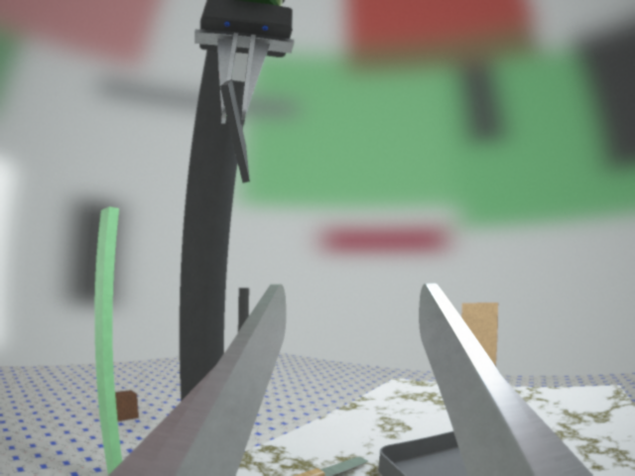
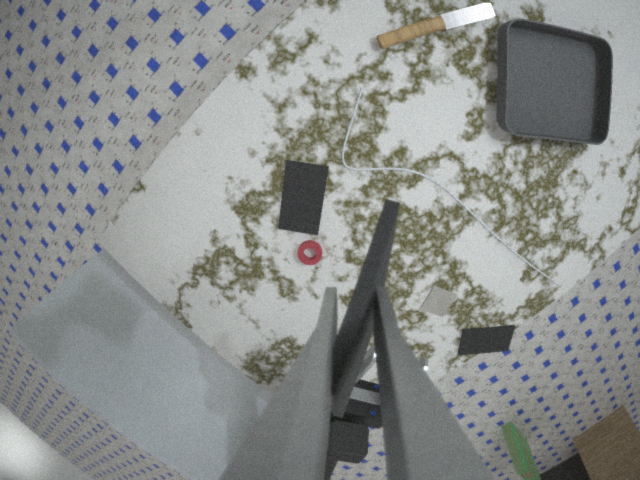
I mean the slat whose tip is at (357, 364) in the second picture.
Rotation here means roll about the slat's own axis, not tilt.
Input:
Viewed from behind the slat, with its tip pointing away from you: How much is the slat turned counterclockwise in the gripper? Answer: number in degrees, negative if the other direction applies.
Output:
-18

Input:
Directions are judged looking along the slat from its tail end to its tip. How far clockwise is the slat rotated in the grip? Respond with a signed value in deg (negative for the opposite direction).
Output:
18

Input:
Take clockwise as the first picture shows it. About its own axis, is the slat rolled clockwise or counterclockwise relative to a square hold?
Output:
Counterclockwise

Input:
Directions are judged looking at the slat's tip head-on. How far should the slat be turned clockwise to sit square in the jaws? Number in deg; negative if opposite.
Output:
18
